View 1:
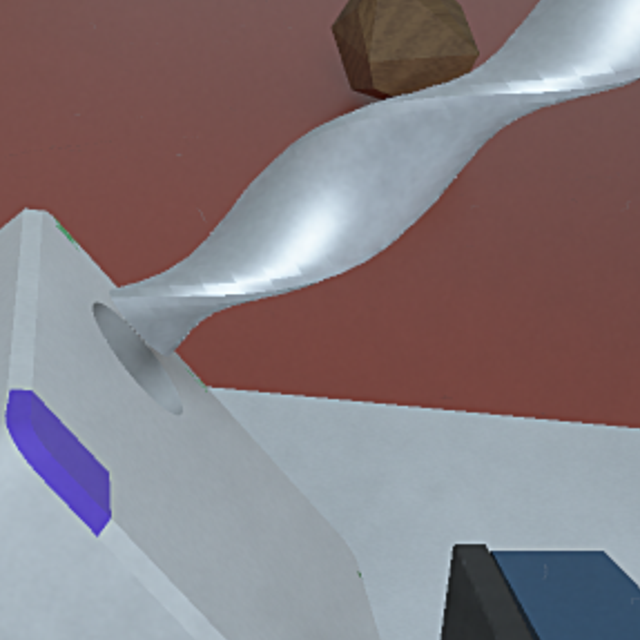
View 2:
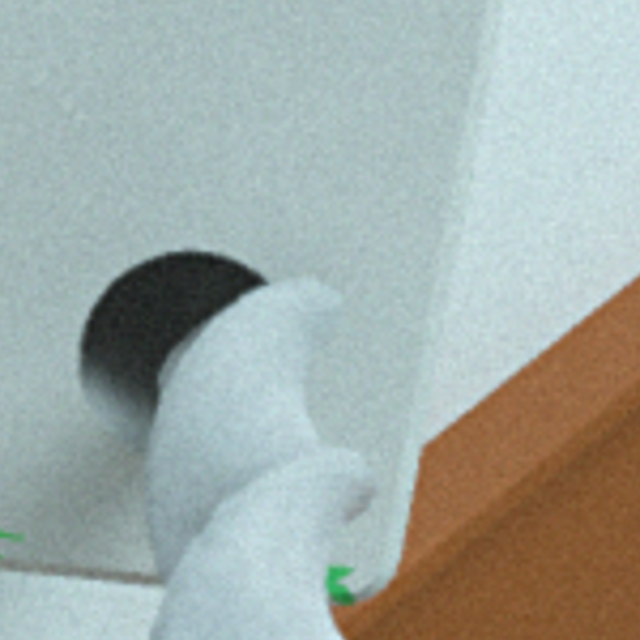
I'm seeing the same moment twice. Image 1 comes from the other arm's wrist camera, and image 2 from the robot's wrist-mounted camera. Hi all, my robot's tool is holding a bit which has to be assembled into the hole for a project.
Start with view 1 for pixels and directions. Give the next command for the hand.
Tilt the bit's rear end 5° toward the top of the picture, pivoting on its leading end. Move the bit 2 mm toward the bottom of the picture and 3 mm to the far side. Then push it straight in.
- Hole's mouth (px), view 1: [138, 358]
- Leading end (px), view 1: [140, 323]
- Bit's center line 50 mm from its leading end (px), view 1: [629, 8]
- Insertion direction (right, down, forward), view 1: [-0.75, 0.59, 0.30]
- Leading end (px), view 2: [250, 346]
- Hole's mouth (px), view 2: [188, 358]
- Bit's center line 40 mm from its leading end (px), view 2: [268, 579]
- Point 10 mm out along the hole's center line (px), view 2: [204, 410]
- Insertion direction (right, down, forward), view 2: [-0.09, -0.45, 0.89]
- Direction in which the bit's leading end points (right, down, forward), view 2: [0.00, -0.44, 0.90]
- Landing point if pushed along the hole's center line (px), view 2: [245, 332]
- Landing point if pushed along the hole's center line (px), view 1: [116, 342]
